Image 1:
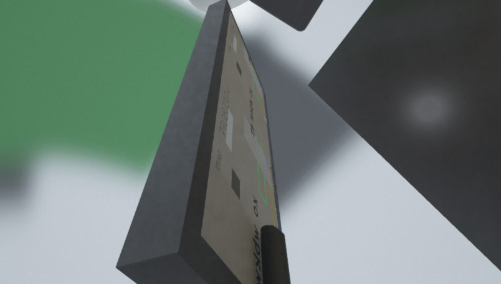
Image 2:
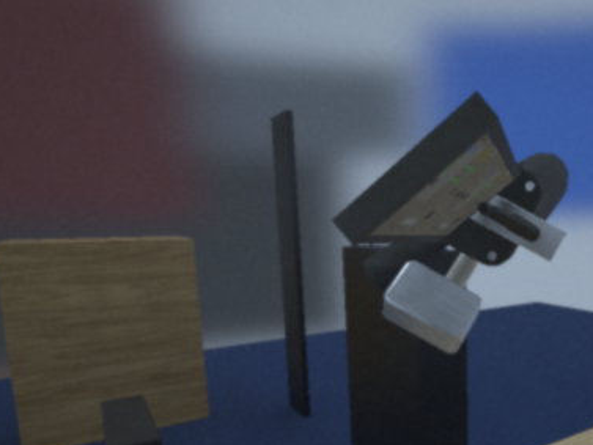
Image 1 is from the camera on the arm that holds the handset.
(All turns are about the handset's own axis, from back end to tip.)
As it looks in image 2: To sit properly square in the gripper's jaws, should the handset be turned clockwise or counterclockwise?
counterclockwise
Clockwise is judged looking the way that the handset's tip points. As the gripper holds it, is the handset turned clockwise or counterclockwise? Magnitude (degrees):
22 deg counterclockwise
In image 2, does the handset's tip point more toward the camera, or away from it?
toward
